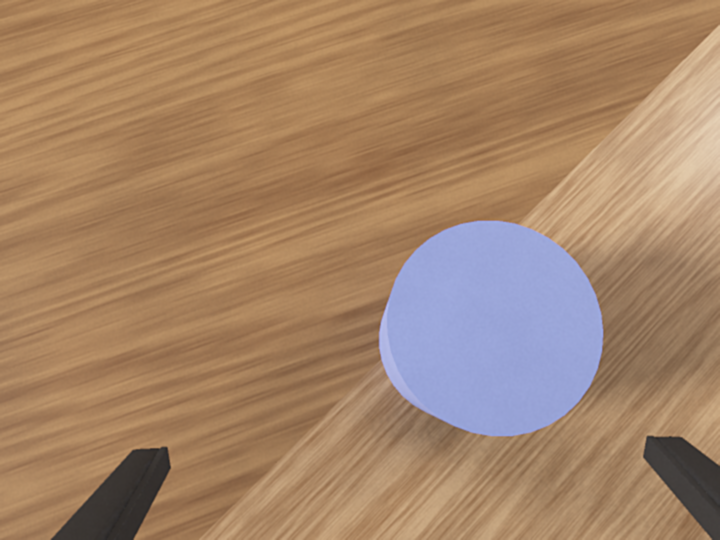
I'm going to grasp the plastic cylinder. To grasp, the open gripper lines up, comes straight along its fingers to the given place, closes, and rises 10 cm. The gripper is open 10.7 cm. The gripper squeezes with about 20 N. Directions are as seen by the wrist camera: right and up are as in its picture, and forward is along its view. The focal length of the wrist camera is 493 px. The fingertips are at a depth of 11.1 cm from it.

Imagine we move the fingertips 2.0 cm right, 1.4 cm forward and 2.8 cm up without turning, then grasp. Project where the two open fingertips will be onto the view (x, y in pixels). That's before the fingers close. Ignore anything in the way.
(271, 326) and (691, 316)

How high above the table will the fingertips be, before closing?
3.2 cm

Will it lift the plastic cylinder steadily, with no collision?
Yes.
